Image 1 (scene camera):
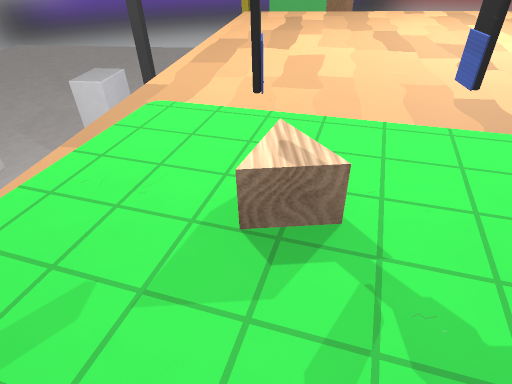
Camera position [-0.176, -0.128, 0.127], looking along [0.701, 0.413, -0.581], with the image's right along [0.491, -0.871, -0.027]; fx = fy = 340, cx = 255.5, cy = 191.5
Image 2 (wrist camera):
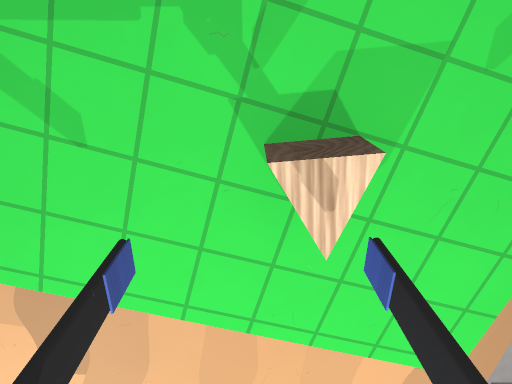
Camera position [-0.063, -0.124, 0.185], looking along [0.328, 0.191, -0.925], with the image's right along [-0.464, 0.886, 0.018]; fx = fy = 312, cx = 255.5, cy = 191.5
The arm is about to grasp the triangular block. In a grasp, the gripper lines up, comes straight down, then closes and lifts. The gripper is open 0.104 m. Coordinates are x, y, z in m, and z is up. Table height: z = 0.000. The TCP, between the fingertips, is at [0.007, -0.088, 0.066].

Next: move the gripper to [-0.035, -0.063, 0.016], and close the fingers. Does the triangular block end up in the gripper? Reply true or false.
true
